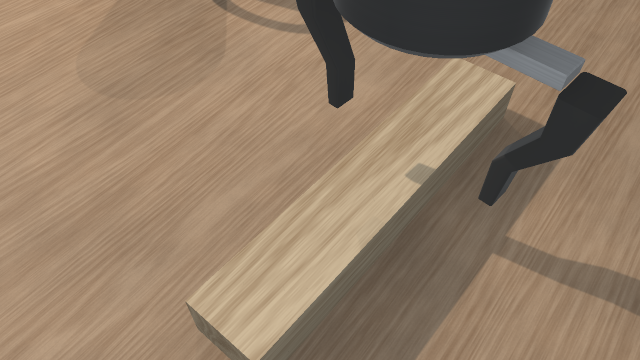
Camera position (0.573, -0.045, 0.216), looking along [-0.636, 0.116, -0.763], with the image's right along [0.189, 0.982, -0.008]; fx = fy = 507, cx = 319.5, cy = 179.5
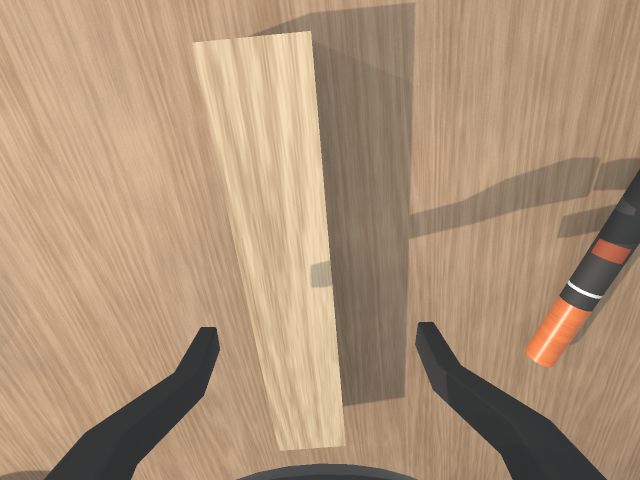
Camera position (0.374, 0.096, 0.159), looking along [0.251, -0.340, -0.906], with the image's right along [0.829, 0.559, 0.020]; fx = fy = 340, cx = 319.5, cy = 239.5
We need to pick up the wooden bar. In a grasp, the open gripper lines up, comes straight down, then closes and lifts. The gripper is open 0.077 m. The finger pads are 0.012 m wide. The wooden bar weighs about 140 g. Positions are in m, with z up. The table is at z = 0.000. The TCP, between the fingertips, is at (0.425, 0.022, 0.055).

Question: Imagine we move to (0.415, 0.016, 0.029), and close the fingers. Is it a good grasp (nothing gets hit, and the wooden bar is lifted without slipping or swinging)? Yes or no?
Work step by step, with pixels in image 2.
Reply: Open fingertips: (205, 298) and (374, 295)
Their height above the table: 0.029 m
Way in: clear.
Between the pads: nothing. They close 0.002 m short of it.
Answer: No
